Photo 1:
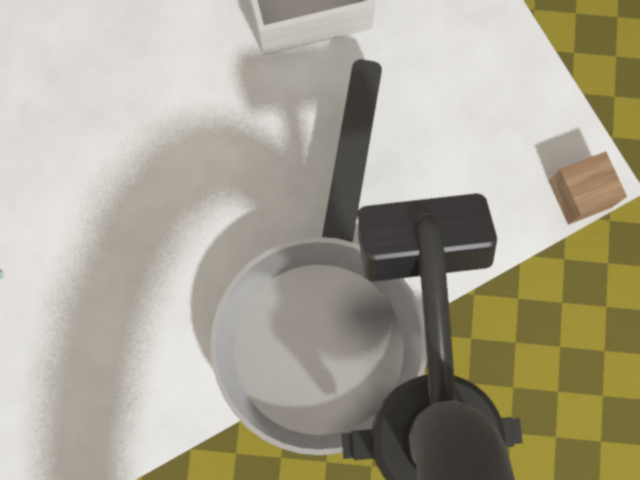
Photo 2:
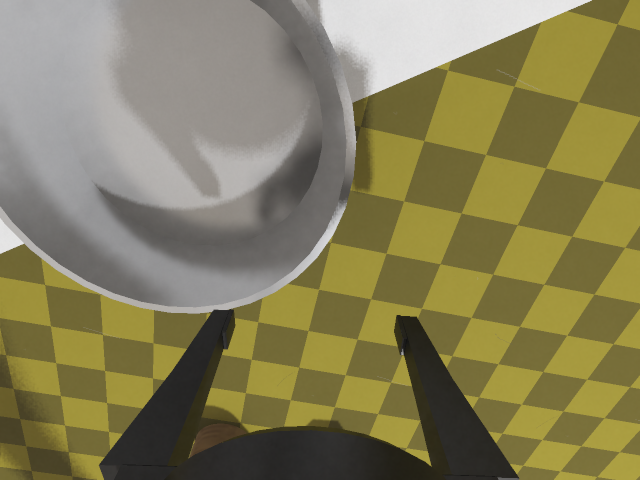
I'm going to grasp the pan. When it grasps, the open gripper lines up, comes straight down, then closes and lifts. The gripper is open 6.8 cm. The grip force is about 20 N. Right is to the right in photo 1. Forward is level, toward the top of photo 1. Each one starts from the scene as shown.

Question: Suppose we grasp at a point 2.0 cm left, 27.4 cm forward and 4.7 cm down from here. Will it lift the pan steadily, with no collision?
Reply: No

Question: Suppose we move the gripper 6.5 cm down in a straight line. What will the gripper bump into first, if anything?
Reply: The pan
